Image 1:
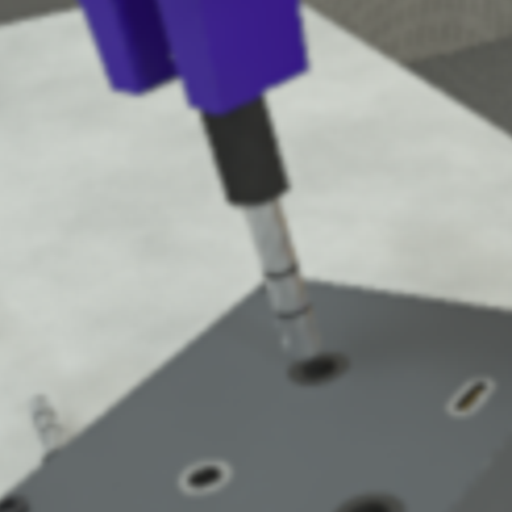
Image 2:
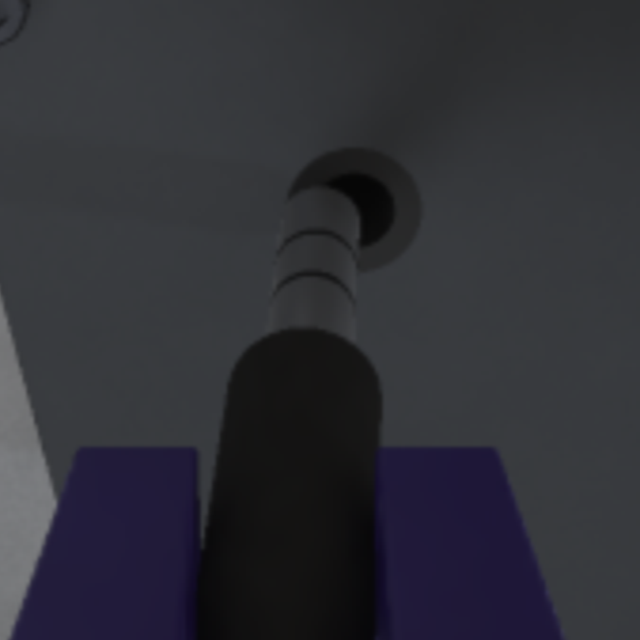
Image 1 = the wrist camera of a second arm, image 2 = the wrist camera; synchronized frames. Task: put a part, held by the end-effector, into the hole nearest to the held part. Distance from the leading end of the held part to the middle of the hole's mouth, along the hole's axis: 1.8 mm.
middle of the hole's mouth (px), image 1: (318, 368)
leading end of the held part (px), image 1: (306, 355)
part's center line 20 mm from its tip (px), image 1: (275, 250)
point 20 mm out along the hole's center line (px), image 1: (292, 265)
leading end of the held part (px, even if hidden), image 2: (320, 218)
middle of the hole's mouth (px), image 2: (353, 210)
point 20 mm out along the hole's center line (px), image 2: (361, 321)
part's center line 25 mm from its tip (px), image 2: (307, 362)
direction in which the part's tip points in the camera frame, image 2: [0.05, -0.35, 0.93]
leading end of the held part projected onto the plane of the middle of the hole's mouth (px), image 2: (320, 209)
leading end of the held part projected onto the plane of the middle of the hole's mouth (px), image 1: (308, 364)

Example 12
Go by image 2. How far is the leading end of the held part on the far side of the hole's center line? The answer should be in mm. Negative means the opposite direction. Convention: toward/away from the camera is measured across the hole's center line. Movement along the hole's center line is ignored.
-0.3

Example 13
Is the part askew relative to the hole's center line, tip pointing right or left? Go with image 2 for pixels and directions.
right

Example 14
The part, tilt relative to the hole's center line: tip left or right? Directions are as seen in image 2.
right

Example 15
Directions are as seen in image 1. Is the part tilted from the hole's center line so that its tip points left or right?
right
